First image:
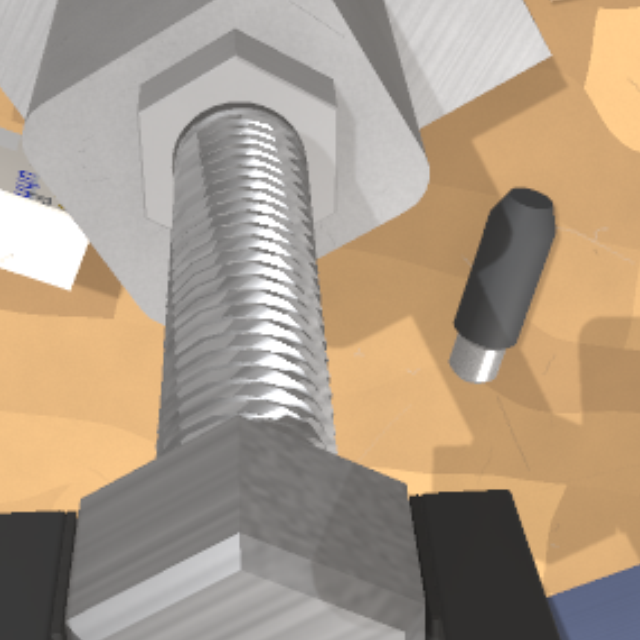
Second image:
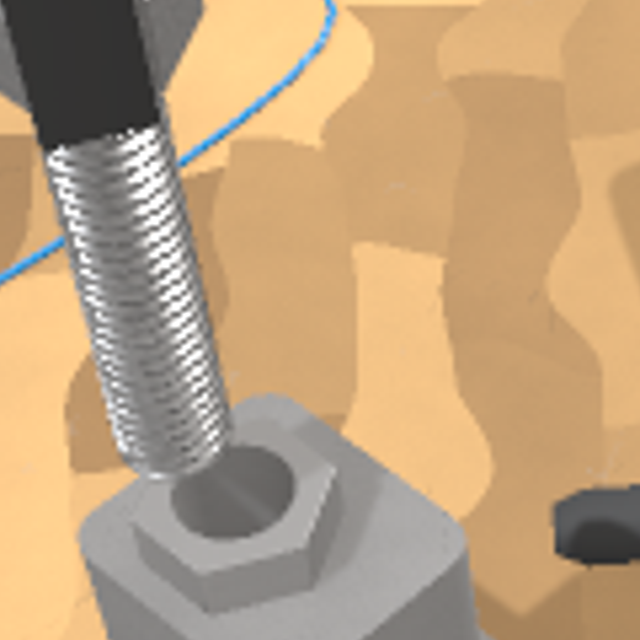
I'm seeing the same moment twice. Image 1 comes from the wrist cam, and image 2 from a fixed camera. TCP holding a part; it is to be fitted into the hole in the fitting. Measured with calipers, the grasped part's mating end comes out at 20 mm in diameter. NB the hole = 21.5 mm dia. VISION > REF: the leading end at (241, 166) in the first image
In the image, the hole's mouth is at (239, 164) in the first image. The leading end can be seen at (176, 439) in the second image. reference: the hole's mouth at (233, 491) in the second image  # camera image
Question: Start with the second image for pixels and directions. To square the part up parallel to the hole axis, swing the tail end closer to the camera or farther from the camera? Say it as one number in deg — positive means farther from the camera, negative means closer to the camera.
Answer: 0
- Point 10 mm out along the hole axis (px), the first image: (239, 192)
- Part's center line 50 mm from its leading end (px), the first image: (244, 351)
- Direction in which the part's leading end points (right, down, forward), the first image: [-0.02, -0.55, 0.83]
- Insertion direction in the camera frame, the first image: [-0.03, -0.54, 0.84]
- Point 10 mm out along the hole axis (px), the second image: (224, 453)
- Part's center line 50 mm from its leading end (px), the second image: (126, 226)
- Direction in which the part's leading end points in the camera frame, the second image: [-0.02, 0.66, 0.75]
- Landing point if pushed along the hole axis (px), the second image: (191, 500)
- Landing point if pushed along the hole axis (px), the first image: (240, 122)
